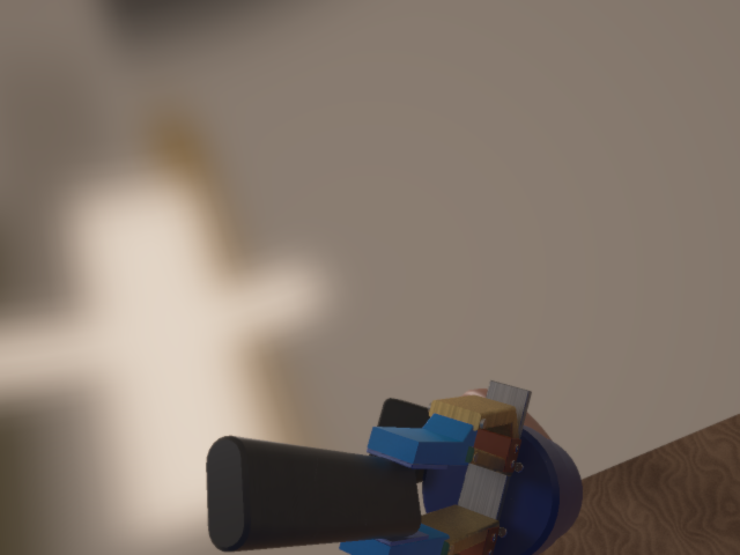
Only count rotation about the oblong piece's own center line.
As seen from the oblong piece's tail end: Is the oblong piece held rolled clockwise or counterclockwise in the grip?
clockwise
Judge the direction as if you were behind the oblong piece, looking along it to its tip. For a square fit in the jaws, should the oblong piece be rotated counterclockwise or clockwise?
counterclockwise
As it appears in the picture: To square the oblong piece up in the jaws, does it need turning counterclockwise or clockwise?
clockwise
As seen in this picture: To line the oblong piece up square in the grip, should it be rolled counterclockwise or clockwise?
clockwise
